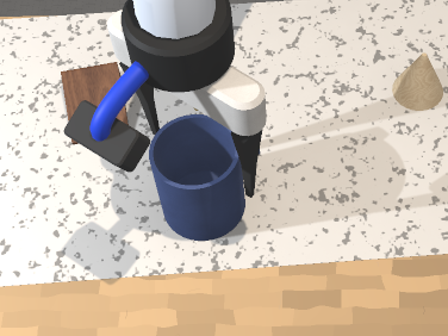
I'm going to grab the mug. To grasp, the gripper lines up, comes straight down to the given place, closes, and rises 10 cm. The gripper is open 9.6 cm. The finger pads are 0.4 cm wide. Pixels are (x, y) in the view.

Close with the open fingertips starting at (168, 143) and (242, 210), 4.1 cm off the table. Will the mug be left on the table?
No
